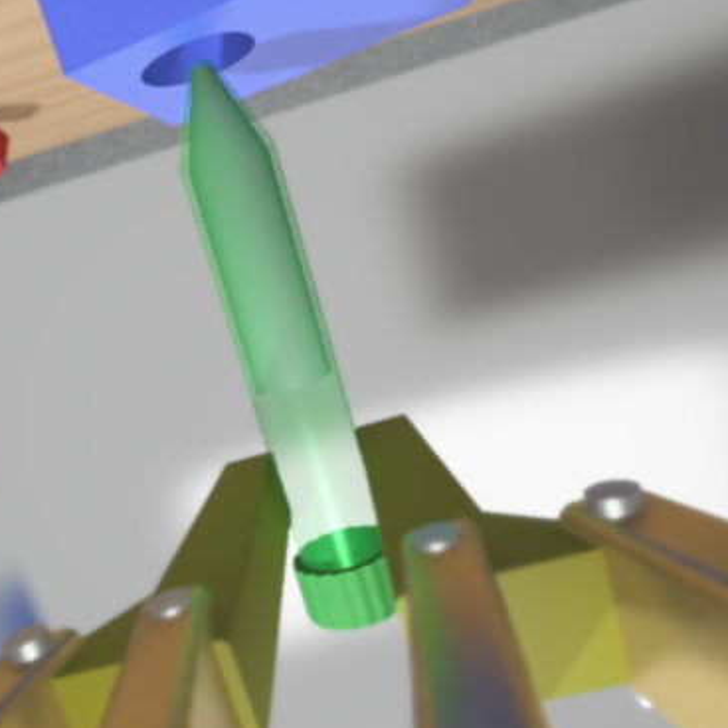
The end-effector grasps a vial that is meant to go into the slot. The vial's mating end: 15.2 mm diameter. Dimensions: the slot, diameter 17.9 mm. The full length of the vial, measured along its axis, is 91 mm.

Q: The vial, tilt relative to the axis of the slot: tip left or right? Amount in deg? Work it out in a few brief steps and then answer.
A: Tip at (199, 64)
50 mm back along its center line: (293, 378)
If it were straight, that would be at (295, 378)
The difference has a component of 2.4 px left
At about 6.06 px/mm, that's 2.4 / 6.06 = 0.4 mm
Its rear end leans asin(0.4 / 50) = 0° that way
Answer: 0°
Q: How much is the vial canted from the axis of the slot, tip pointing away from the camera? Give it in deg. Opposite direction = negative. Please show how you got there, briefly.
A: Tip at (199, 64)
50 mm back along its center line: (293, 378)
If it were straight, that would be at (295, 378)
The difference has a component of 0.0 px away from the camera
At about 0.9 px/mm, that's 0.0 / 0.9 = 0.0 mm
Its rear end leans asin(0.0 / 50) = 0° that way
Answer: 0
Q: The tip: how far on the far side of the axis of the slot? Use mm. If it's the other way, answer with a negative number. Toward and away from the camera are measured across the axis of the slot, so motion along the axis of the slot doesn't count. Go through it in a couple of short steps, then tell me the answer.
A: Tip at (199, 64), slot at (198, 61)
Gap along the axis ≈ 0.2 mm
Pushed straight in, it lands at (199, 63)
Its miss has a component of 2.9 px away from the camera
Scale that way ≈ 2.19 px/mm
Offset = 2.9 / 2.19 = 1.3 mm
Answer: 1.3
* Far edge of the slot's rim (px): (203, 78)
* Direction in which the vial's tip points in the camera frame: [-0.29, -0.94, -0.19]
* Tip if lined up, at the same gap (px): (198, 62)
